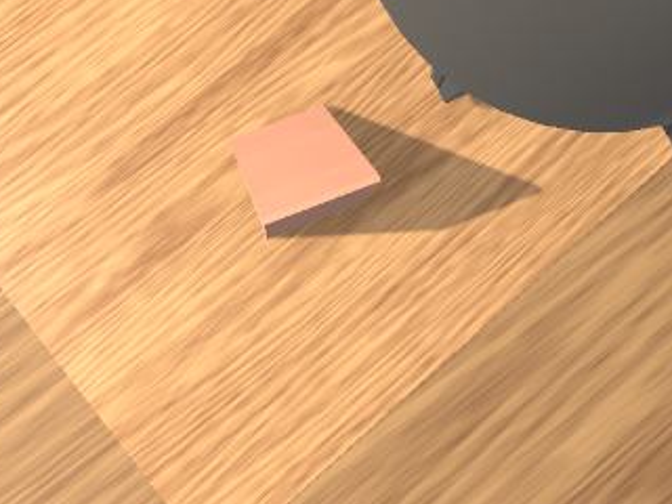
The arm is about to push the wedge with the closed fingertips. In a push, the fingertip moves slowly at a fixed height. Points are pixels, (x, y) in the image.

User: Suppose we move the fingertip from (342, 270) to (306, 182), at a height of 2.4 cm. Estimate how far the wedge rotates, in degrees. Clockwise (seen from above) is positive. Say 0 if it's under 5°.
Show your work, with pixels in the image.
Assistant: In the image, it goes mostly up.
The center of mass is at (302, 178). Projected to the push's height, it's at (303, 171).
The push's line passes through the center of mass.
Pushing up, through the center of mass, slides it with almost no turn.
Answer: 0
